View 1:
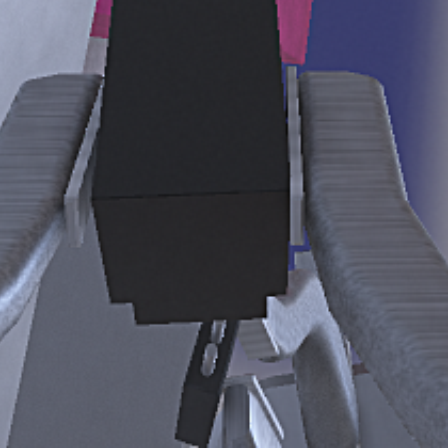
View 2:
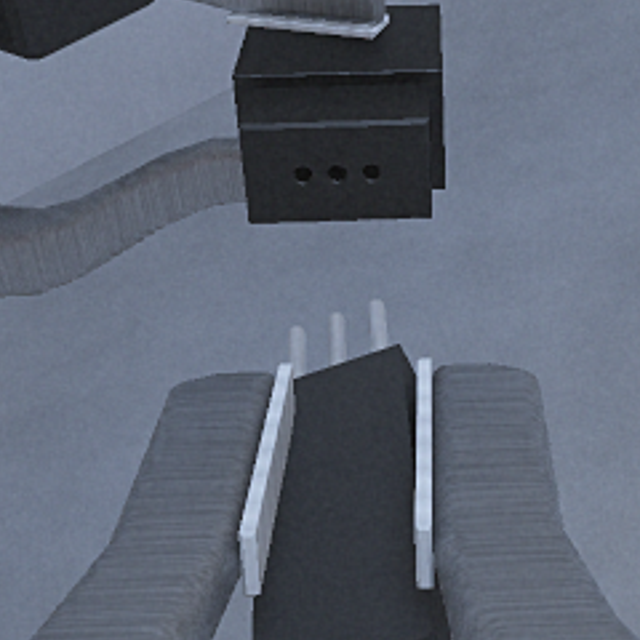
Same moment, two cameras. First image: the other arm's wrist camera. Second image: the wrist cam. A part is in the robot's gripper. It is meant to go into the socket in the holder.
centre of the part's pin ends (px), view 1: (220, 317)
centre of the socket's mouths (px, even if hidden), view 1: (202, 224)
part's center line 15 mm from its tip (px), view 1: (211, 361)
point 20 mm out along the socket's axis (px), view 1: (208, 318)
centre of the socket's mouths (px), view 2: (337, 174)
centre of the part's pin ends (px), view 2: (336, 319)
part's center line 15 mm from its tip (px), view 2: (344, 474)
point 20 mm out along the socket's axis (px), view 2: (321, 305)
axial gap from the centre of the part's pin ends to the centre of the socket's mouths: 23.4 mm
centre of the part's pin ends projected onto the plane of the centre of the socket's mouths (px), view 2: (351, 163)
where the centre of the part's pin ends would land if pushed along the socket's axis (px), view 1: (215, 208)
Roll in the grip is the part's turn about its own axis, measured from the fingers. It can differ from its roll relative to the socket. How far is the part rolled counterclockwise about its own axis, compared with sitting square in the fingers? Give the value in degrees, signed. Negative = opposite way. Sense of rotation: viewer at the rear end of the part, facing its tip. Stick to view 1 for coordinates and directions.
17.3
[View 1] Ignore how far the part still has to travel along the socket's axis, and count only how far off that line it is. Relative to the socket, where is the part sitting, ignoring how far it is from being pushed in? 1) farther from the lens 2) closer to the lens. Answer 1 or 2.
1
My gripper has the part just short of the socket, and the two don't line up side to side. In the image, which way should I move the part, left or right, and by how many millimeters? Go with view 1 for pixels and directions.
Left, 1.4 mm
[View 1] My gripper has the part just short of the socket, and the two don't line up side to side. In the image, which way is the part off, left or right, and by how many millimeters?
Right, 1.4 mm
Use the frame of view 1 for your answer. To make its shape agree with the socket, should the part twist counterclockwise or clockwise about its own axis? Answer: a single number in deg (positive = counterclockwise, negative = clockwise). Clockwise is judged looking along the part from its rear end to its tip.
-17.5
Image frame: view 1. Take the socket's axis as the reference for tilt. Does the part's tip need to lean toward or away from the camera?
It needs to lean away from the camera.
